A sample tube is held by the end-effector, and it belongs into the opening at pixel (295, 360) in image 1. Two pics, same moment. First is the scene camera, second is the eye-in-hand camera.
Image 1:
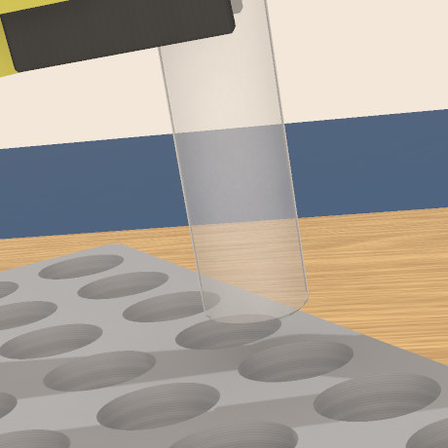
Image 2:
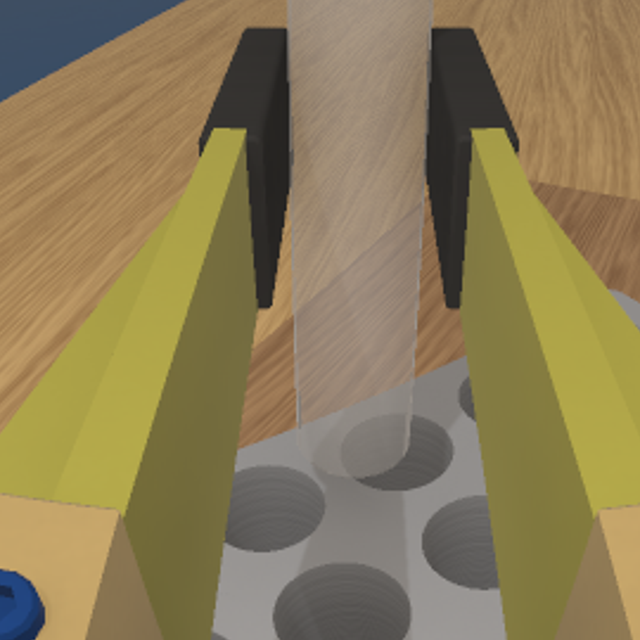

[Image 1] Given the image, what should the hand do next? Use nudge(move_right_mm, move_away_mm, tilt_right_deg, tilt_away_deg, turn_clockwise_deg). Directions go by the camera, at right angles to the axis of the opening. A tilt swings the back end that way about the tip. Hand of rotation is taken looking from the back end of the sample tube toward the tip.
nudge(6.2, -9.3, 0, 4, 0)
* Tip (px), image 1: (257, 307)
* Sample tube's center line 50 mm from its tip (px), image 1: (219, 72)
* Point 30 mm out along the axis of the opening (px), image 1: (274, 221)
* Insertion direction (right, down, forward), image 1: [0.12, 0.94, 0.32]
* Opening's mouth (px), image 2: (396, 450)
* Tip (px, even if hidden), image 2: (353, 442)
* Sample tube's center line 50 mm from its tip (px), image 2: (356, 230)
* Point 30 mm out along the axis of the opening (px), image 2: (393, 343)
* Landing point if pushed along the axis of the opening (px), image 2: (355, 474)
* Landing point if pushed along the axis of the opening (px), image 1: (264, 351)

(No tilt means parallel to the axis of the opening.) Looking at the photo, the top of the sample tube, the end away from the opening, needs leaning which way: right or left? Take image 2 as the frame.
left
